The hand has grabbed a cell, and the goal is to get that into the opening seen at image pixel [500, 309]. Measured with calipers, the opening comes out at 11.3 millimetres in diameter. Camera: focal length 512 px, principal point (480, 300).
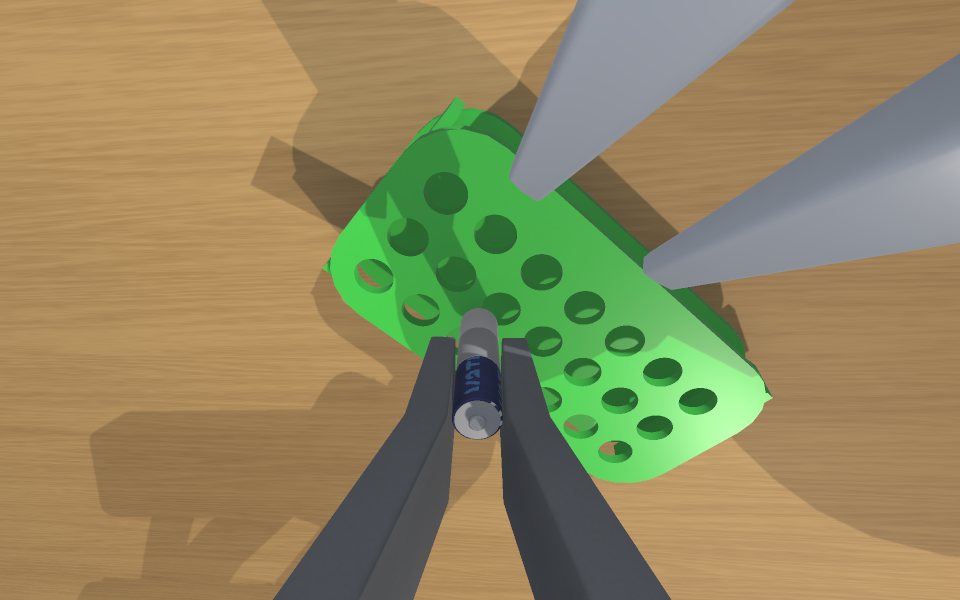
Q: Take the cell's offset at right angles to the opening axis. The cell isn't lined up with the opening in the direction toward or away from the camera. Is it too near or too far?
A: Too far
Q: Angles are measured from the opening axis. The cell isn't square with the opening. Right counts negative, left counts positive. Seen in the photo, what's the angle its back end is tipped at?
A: -4°
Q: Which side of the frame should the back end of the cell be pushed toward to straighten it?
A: Left
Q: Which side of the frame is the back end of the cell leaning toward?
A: Right
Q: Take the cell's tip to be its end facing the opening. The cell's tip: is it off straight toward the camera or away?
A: Away, by 10°.
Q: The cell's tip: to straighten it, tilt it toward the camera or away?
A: Toward, by 10°.
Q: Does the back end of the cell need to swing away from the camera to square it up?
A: Yes
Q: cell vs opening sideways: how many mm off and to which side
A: 5.5 mm, left
